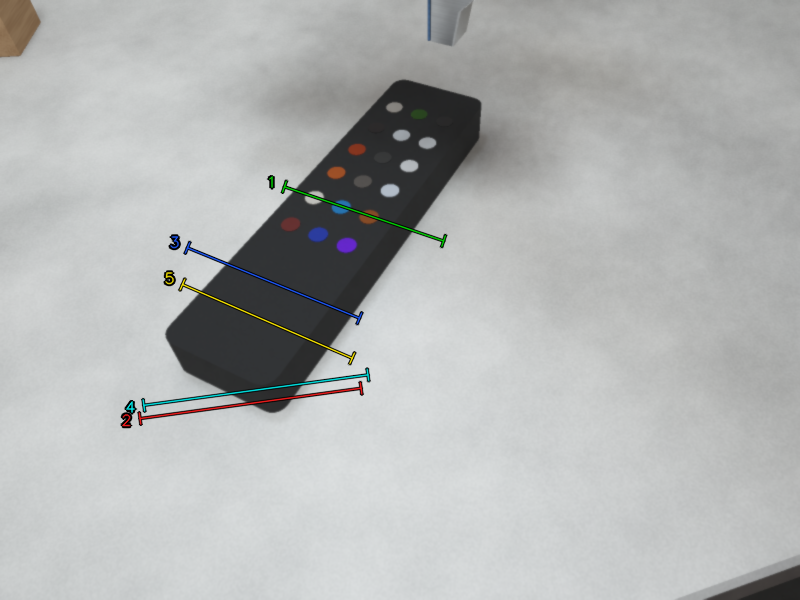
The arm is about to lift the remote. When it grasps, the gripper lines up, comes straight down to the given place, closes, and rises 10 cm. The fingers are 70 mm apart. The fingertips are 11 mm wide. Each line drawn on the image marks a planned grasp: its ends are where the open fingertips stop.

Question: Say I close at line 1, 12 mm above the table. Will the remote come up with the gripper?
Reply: Yes.
